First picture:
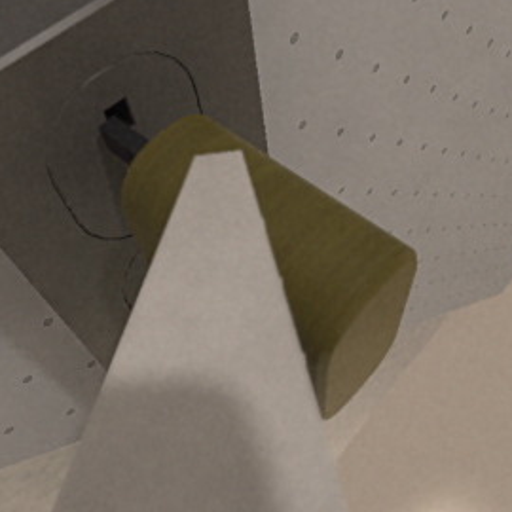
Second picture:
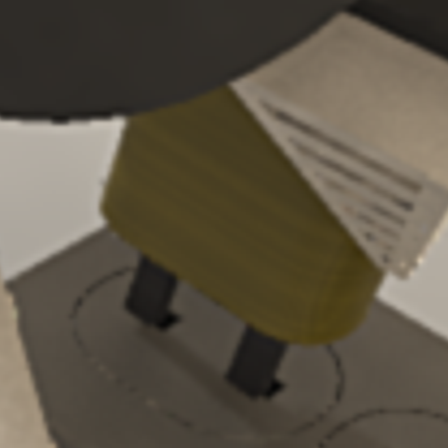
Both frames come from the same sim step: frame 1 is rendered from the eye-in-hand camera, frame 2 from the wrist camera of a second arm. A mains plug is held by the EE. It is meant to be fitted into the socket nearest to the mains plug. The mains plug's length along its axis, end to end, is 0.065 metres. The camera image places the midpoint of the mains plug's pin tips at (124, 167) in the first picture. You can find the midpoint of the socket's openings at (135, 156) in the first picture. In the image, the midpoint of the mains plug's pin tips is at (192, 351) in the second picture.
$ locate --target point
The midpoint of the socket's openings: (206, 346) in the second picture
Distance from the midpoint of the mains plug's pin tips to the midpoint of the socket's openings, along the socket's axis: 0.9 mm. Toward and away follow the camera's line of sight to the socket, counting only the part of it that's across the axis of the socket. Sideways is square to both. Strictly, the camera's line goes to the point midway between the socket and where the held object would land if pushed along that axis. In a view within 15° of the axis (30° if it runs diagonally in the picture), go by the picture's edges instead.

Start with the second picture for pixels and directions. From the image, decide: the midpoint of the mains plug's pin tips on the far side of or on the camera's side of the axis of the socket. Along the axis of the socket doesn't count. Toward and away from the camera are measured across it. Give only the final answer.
Camera's side
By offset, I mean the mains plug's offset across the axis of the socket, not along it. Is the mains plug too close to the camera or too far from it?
Too close
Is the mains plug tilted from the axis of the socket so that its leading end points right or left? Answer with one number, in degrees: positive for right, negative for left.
-5
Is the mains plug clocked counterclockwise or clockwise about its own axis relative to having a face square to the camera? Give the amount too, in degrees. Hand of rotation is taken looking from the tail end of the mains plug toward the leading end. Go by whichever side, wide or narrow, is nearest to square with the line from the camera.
Clockwise, 25 degrees
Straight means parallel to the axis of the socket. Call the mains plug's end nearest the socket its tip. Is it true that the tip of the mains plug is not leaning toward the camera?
No
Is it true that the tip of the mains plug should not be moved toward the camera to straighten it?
Yes
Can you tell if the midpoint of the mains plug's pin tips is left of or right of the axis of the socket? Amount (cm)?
Left, 0.19 cm
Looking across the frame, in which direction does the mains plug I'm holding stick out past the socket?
To the left.
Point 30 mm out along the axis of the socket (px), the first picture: (221, 235)
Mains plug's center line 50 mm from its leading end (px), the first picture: (301, 300)
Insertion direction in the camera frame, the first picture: [-0.63, -0.62, 0.47]
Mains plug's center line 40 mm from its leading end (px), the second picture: (273, 143)
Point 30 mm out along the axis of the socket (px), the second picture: (246, 199)
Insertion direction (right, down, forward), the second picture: [-0.07, 0.72, 0.69]
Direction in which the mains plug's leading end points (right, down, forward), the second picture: [-0.18, 0.75, 0.64]
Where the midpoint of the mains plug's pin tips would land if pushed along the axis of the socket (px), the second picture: (191, 355)
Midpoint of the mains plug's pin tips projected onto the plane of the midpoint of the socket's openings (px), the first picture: (122, 165)
